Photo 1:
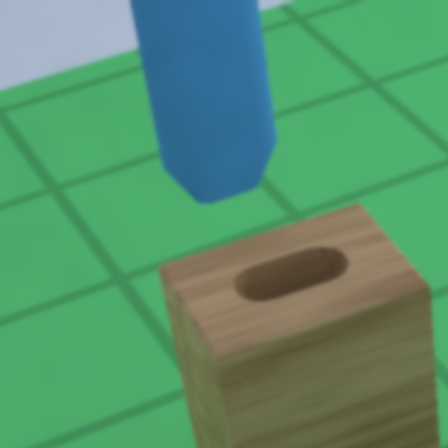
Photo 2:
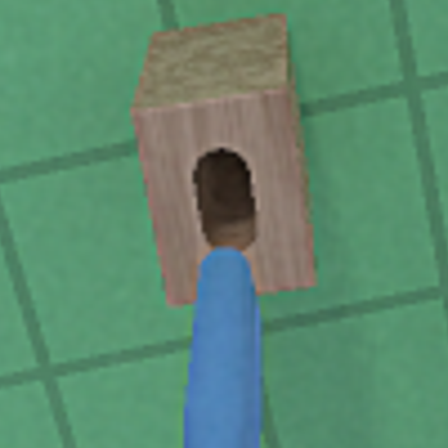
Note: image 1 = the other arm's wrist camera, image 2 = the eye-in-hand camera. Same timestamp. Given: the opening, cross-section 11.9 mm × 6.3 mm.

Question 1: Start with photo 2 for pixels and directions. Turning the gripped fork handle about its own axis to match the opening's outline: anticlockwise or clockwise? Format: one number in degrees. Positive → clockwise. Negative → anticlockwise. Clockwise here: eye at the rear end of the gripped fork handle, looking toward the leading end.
3
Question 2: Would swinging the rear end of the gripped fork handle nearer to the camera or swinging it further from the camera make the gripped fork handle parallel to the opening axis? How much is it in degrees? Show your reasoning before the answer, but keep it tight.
If it were straight, the gripped fork handle would be seen about 21° from end-on
It's seen about 21° from end-on
Its rear end leans 21 - 21 = 0°
=> 0°
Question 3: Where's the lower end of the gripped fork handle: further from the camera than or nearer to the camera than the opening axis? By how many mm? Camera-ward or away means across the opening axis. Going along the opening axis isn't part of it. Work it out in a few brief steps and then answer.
Photo 2: leading end at (231, 284), opening at (225, 202)
Photo 1: leading end at (226, 189), opening at (291, 273)
Let g be the gap along the axis, d the offset away from photo 2's camera, and s the offset to the right in photo 2
s ≈ 1.2 mm
In photo 2 it looks 8.3 mm out along the axis: 0.31 g + 0.95 d - 0.01 s = 8.3
In photo 1 it looks 8.5 mm out along the axis: 0.81 g - 0.05 d - 0.58 s = 8.5
Solving: g = 11.7 mm, d = 4.9 mm
=> 4.9 mm further
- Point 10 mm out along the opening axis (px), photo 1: (279, 187)
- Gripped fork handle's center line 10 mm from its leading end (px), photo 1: (209, 91)
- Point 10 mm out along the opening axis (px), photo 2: (223, 232)
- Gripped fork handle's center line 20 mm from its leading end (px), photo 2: (227, 360)
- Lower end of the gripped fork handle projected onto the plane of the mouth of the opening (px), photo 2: (233, 247)
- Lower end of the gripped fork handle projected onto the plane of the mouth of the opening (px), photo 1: (243, 289)
